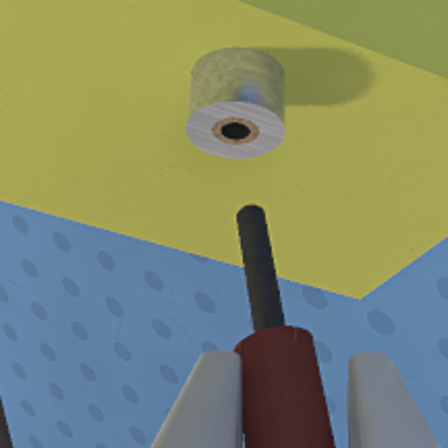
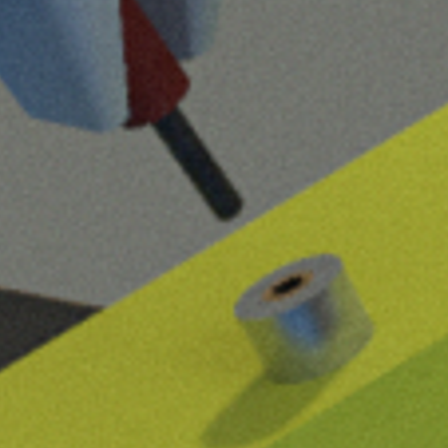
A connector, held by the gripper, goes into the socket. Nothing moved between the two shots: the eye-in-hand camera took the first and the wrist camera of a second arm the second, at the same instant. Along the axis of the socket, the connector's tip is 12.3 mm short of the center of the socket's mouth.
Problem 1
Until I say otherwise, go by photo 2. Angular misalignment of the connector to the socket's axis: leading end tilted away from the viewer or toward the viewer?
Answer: Away
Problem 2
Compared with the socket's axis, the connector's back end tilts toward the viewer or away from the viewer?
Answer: Toward
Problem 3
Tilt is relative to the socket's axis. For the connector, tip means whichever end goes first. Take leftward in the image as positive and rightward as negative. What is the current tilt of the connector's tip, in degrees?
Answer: -7°
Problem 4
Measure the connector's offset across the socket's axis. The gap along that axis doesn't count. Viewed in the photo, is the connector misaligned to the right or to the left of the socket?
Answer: Left
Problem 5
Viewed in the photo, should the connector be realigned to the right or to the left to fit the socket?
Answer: Right
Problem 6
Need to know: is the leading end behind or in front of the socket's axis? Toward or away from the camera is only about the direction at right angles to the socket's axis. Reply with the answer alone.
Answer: In front
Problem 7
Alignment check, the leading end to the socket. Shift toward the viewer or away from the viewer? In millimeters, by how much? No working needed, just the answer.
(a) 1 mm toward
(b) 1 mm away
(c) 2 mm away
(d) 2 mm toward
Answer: c
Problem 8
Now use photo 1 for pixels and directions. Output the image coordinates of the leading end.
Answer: (249, 210)
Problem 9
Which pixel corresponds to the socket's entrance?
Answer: (235, 131)
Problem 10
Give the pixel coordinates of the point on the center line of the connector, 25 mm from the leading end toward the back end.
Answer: (283, 410)
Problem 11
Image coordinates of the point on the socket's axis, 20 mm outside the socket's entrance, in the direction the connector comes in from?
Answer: (228, 265)
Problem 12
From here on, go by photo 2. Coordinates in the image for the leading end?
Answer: (232, 213)
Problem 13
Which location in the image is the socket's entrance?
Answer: (287, 286)
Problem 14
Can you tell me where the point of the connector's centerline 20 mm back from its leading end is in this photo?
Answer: (146, 89)
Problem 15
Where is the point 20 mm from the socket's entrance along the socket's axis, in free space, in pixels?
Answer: (217, 148)
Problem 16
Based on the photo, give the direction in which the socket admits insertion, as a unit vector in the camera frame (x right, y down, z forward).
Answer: [0.44, 0.84, 0.32]
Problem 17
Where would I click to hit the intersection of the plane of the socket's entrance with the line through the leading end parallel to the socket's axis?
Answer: (275, 297)
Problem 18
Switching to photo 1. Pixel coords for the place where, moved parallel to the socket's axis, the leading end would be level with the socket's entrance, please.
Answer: (252, 131)
